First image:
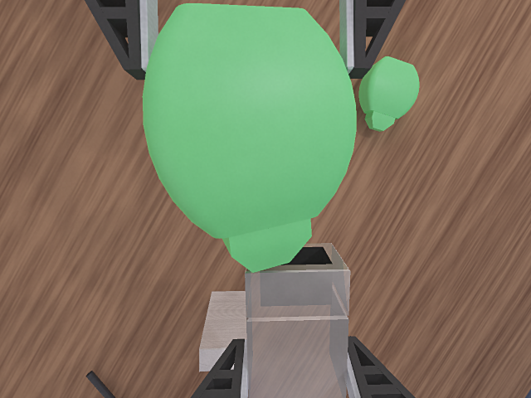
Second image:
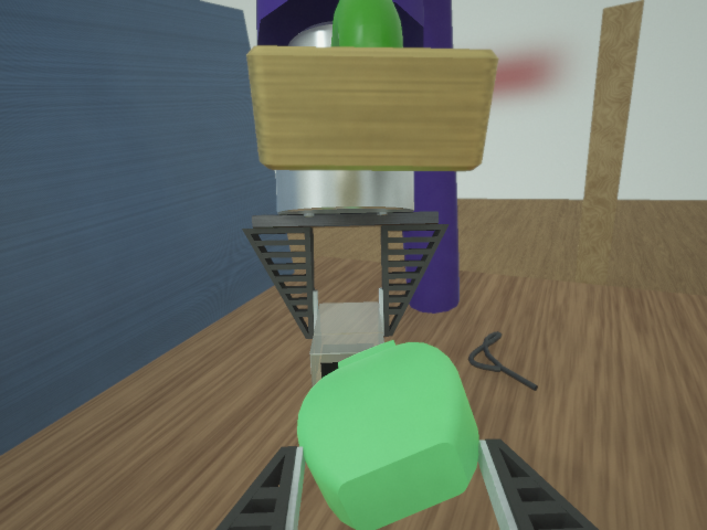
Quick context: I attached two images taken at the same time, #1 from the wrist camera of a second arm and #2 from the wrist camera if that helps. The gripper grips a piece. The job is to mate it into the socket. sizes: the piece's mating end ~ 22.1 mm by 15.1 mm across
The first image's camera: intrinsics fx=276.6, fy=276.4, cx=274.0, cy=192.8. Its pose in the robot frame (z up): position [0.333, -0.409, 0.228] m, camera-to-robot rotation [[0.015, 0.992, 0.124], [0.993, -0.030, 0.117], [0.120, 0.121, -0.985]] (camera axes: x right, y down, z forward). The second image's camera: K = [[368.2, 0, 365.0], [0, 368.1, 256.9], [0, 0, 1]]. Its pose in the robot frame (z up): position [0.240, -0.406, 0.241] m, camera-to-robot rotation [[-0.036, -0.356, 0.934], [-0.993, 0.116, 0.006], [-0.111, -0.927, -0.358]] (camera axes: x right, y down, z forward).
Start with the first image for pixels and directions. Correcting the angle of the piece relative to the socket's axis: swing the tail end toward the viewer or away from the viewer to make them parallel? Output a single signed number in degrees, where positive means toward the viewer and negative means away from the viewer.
-5.7
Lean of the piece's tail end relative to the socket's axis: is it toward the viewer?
yes
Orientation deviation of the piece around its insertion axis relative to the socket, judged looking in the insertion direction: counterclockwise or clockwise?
counterclockwise
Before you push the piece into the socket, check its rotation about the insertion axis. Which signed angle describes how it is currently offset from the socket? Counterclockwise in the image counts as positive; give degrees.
+19.5°
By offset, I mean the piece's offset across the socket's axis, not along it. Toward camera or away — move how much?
11.7 mm away from the camera.
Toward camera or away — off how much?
11.7 mm toward the camera.
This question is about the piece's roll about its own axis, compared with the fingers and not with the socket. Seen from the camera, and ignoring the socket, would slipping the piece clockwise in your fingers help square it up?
Yes
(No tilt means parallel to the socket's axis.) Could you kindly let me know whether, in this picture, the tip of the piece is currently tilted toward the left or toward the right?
The tip is tilted toward the right.
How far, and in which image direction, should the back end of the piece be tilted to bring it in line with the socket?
4.7° to the right
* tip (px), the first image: [267, 261]
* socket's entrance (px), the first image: [294, 255]
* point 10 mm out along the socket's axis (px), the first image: [294, 226]
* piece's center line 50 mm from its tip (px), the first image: [246, 76]
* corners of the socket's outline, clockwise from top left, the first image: [261, 247], [323, 246], [332, 264], [259, 265]
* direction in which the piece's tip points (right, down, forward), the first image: [0.09, 0.96, 0.25]
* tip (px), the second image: [370, 357]
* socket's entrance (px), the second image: [348, 377]
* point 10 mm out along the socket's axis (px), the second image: [348, 394]
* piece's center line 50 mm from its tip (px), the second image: [394, 449]
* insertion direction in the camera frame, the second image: [-0.03, -0.32, 0.95]
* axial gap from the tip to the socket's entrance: 2.8 mm
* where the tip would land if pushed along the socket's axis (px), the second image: [369, 353]
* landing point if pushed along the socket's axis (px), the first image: [267, 270]
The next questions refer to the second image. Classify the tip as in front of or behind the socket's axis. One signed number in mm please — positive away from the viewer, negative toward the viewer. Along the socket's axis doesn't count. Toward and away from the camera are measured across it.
-11.3
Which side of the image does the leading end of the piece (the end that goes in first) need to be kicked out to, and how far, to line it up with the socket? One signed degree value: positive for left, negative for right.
-4.9°
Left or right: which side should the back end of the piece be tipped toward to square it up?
Left
